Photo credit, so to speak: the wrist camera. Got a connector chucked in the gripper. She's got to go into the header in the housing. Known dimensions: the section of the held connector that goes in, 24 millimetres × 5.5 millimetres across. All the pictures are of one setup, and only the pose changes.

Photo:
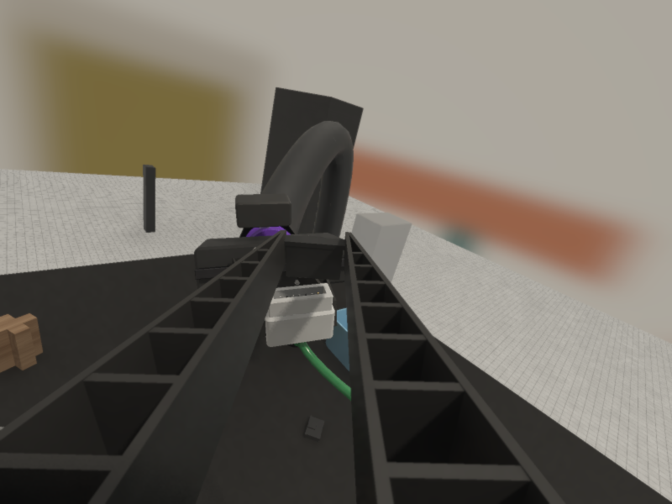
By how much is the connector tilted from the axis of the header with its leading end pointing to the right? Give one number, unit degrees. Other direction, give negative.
-1
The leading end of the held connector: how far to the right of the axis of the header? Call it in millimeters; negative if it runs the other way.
+6.1
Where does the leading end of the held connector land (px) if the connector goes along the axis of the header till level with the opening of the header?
(312, 293)
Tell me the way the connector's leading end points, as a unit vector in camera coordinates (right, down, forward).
[-0.08, 0.86, 0.50]
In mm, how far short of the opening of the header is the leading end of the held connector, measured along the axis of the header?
10.0 mm

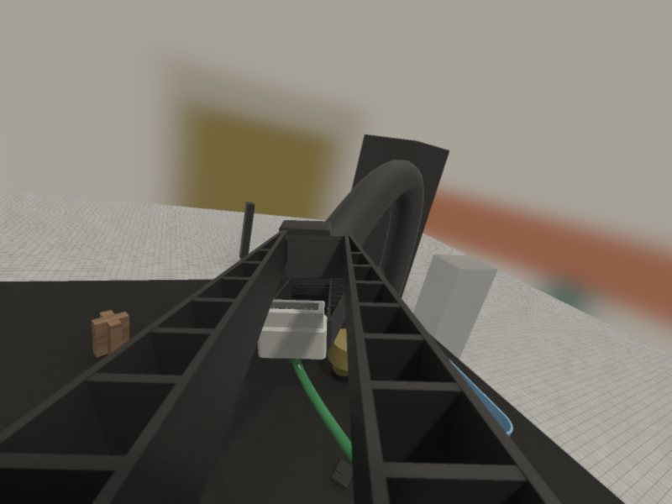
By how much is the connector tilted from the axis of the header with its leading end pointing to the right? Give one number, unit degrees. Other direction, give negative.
-1
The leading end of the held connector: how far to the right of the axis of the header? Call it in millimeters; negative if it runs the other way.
+10.2
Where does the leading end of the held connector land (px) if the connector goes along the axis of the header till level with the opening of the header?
(314, 314)
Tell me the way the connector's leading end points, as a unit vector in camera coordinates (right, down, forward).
[-0.01, 1.00, 0.01]
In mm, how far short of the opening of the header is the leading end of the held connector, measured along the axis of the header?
18.5 mm

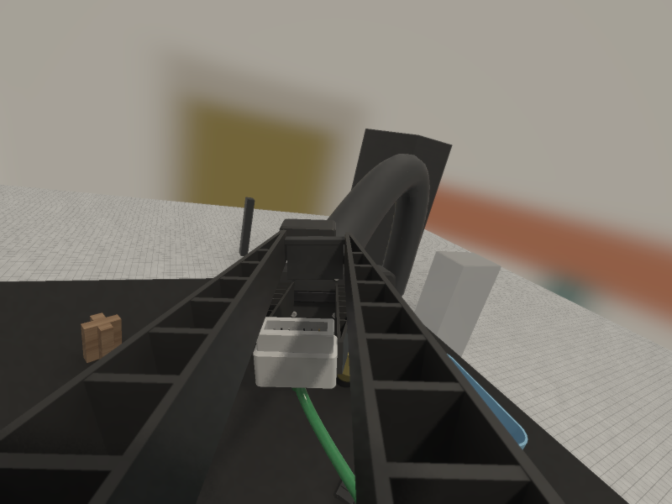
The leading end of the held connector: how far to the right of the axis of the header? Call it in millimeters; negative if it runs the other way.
+8.0
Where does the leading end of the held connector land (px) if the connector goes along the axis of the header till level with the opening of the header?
(315, 299)
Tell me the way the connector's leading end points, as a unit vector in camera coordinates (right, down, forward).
[-0.02, 0.96, 0.29]
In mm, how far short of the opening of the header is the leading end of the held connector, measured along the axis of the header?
11.3 mm

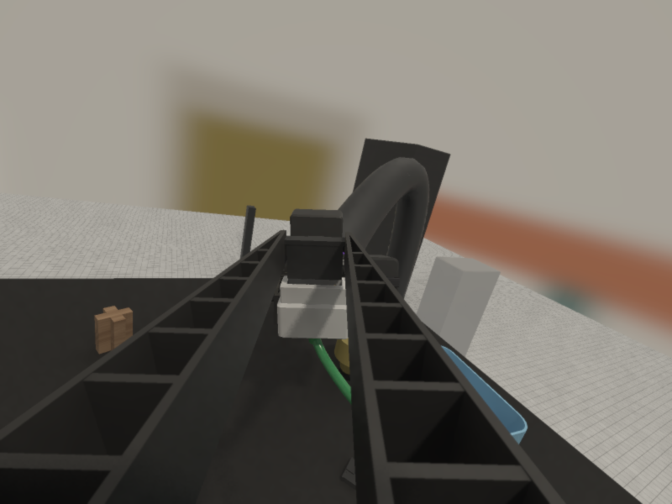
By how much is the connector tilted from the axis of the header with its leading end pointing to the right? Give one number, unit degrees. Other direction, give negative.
0
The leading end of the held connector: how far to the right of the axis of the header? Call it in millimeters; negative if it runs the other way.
0.0
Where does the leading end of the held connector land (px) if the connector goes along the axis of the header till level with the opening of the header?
(315, 281)
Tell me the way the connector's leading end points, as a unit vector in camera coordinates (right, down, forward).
[-0.03, 0.94, 0.35]
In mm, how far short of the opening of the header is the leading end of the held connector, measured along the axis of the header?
2.3 mm

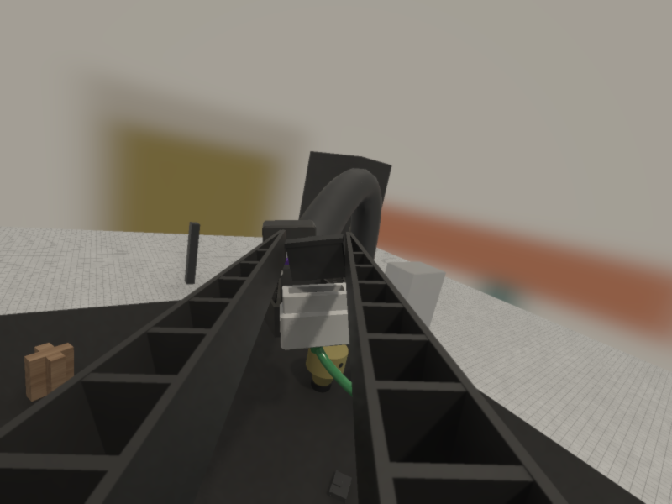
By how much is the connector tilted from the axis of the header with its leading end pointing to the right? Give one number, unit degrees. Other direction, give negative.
+9
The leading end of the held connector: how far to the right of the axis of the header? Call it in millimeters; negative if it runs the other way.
+1.5
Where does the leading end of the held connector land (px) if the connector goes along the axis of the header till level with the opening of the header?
(319, 287)
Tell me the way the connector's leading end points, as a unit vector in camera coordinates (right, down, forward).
[0.13, 0.93, 0.34]
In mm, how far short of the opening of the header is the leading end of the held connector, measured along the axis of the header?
5.2 mm

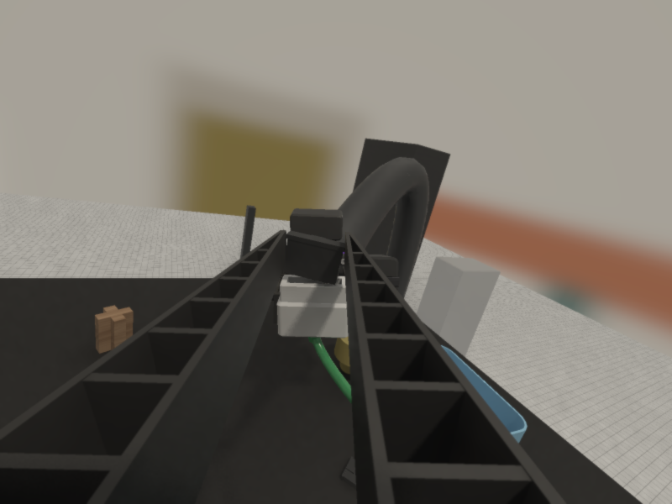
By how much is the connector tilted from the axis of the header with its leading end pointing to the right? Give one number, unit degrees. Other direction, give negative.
-9
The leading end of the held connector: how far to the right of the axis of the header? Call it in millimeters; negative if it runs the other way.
-2.0
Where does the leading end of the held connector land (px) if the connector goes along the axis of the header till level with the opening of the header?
(310, 281)
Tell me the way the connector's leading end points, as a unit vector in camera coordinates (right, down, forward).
[-0.19, 0.92, 0.35]
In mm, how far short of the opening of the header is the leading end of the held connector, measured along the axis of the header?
2.2 mm

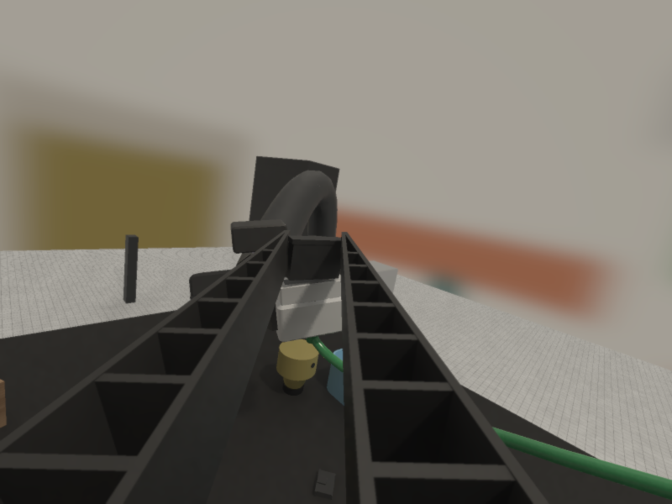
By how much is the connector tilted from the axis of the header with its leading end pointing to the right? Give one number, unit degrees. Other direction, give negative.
-9
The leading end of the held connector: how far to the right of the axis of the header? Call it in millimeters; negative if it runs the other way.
+0.7
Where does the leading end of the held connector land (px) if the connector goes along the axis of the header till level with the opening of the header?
(312, 281)
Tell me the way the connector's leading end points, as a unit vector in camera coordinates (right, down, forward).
[-0.16, 0.95, 0.27]
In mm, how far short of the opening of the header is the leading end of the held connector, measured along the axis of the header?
2.0 mm

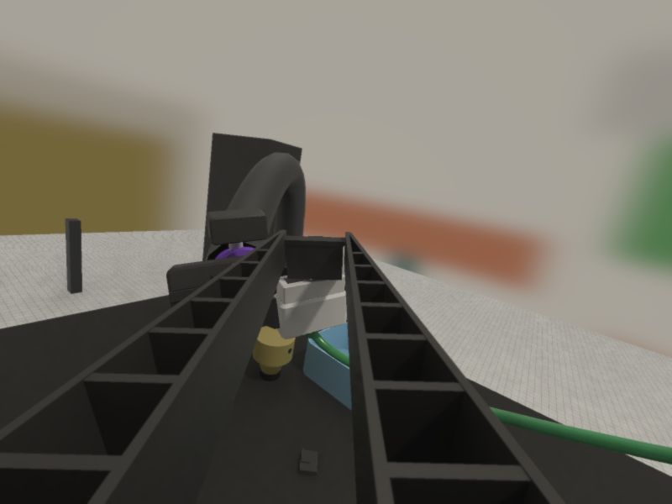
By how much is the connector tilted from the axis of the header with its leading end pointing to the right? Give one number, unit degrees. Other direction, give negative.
0
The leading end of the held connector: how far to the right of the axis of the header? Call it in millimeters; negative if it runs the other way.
+1.7
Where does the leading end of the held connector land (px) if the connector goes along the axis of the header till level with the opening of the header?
(315, 279)
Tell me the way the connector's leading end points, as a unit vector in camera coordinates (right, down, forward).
[-0.03, 0.94, 0.35]
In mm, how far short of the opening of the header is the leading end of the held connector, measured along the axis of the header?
1.2 mm
